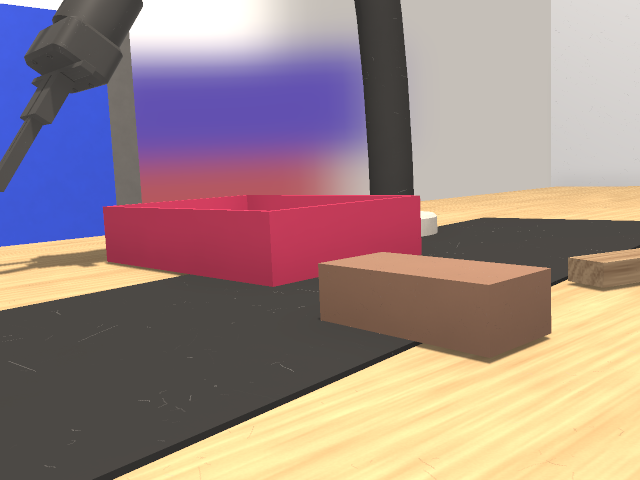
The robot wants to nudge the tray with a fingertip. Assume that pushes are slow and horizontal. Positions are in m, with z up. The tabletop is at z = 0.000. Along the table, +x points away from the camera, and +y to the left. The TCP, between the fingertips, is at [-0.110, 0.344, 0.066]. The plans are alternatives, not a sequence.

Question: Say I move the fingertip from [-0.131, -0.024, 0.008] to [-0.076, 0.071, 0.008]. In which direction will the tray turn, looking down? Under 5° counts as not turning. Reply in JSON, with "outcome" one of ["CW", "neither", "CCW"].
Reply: {"outcome": "CCW"}

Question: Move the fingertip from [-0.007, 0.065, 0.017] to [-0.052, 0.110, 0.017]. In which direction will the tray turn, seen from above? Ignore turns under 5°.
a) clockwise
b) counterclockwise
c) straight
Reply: c

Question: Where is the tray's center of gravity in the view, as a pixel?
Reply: [257, 240]

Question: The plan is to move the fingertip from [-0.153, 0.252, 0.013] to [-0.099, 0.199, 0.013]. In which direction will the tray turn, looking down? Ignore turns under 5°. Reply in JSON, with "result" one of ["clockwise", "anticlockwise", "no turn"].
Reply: {"result": "clockwise"}

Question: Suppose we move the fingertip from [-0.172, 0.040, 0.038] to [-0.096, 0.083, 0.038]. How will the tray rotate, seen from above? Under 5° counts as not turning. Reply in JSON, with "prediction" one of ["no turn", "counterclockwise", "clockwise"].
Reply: {"prediction": "counterclockwise"}

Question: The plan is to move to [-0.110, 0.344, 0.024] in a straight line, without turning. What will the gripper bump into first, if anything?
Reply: Nothing

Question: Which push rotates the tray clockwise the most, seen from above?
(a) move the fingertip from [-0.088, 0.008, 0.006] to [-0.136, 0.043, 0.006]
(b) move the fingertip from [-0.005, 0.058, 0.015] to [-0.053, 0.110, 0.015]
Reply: (a)
